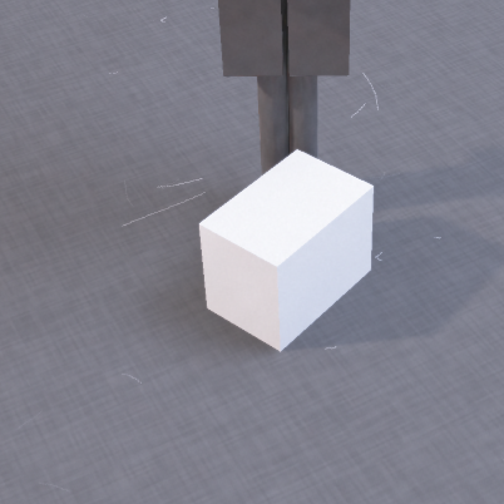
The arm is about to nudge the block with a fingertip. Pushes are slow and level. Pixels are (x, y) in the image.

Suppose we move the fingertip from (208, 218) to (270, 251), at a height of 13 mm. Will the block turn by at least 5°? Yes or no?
No
